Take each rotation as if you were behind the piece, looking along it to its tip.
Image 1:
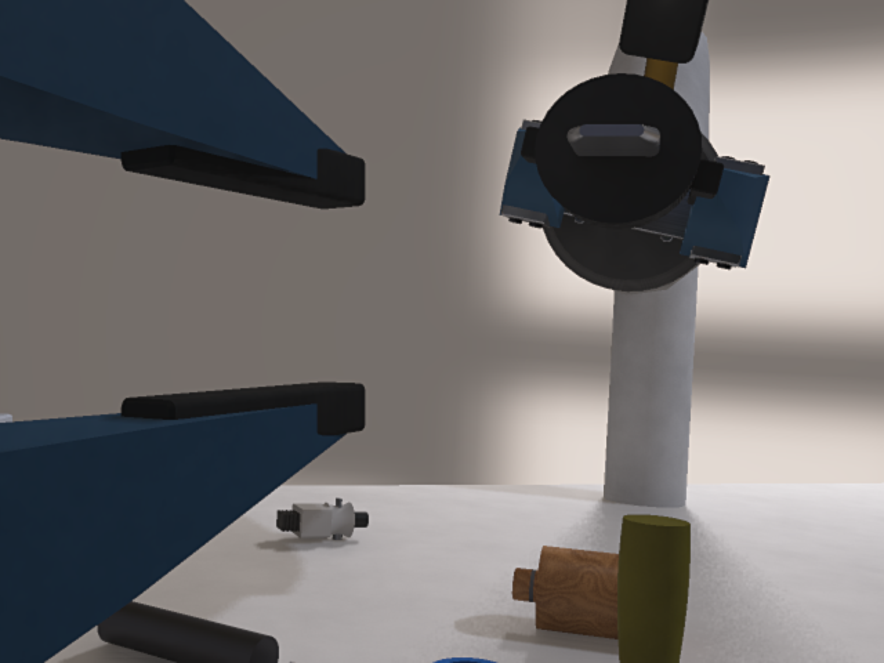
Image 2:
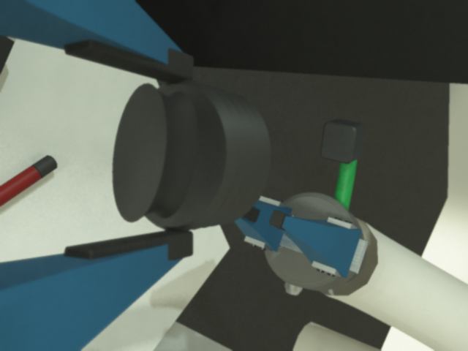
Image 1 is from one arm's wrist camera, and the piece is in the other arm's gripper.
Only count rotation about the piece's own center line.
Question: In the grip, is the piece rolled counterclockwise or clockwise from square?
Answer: clockwise
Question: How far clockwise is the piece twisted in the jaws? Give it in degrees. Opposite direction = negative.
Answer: +11
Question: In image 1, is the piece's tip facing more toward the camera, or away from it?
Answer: toward
